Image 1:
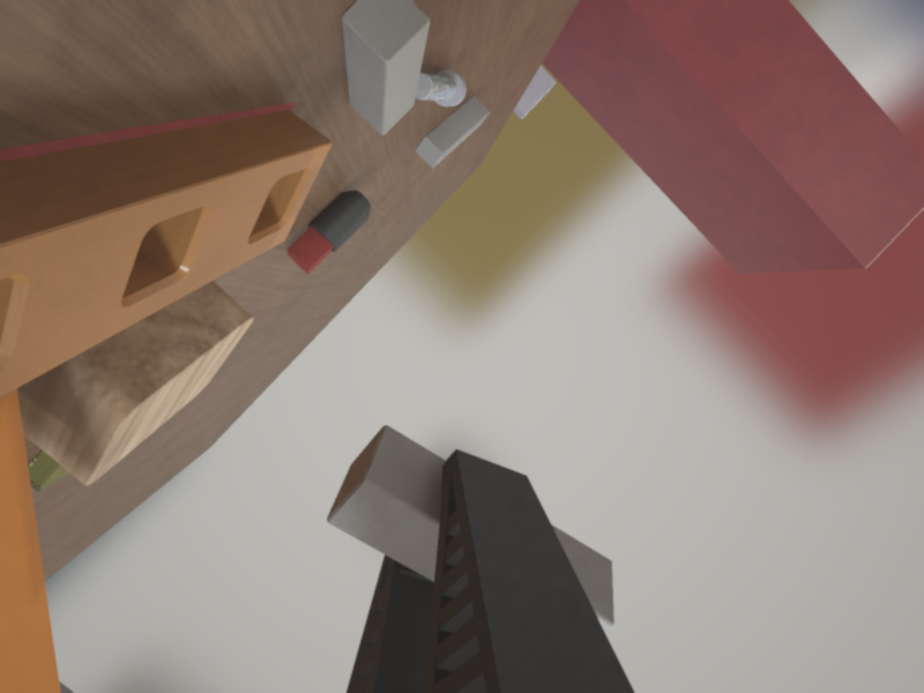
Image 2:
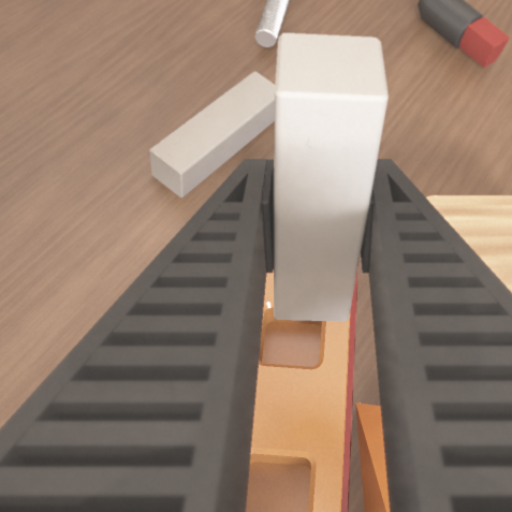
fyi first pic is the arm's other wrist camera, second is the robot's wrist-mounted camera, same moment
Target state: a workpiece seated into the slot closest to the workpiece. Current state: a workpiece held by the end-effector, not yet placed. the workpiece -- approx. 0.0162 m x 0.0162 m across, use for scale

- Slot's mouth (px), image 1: [168, 255]
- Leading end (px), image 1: [355, 471]
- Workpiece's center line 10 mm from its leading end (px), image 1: [398, 496]
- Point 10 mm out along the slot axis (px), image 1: [209, 283]
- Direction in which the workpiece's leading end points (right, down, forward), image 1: [-0.82, -0.54, -0.19]
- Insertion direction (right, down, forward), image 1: [-0.81, -0.58, -0.05]
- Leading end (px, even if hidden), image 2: [311, 290]
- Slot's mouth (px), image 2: [290, 334]
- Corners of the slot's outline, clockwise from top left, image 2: [264, 305], [322, 309], [318, 365], [257, 361]
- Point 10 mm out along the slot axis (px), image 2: [289, 321]
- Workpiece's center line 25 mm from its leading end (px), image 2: [317, 215]
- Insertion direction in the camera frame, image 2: [-0.01, 0.55, 0.84]
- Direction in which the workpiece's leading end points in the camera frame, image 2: [-0.06, 0.66, 0.75]
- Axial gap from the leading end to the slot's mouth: 56.7 mm
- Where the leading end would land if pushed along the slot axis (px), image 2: [311, 376]
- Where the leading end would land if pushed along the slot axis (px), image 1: [113, 304]
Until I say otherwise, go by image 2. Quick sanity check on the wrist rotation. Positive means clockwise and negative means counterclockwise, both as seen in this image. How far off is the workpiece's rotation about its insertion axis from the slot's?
-4°
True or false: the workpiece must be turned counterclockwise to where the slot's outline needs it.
False
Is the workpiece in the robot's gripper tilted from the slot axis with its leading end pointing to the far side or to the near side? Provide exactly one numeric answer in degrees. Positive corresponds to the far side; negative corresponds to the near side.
-8
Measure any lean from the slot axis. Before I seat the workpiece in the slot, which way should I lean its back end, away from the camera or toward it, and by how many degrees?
Toward the camera, by 8 degrees.
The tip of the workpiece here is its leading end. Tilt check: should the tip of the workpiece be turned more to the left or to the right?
right
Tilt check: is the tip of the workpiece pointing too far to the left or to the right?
left
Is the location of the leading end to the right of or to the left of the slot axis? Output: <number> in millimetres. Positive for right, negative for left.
5.7
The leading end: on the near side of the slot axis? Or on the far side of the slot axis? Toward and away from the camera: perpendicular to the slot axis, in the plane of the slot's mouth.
Near side
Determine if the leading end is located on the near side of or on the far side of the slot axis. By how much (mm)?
13.6 mm to the near side
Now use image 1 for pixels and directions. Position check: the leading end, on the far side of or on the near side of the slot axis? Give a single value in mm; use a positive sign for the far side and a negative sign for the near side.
-4.8
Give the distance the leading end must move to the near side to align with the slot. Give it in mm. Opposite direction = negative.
-4.8
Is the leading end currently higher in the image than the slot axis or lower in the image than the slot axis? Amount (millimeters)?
14.0 mm lower
